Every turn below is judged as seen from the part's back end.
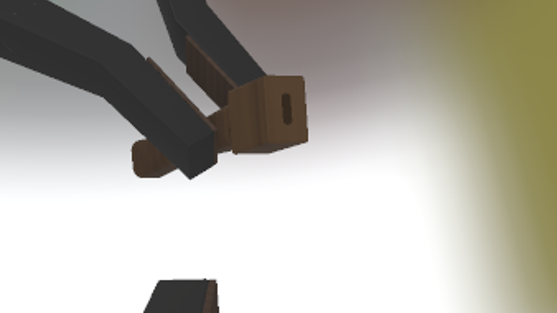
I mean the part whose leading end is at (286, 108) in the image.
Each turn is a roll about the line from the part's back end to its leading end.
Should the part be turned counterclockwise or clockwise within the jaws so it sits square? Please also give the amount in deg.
28° clockwise

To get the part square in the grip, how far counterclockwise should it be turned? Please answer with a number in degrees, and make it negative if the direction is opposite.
-28
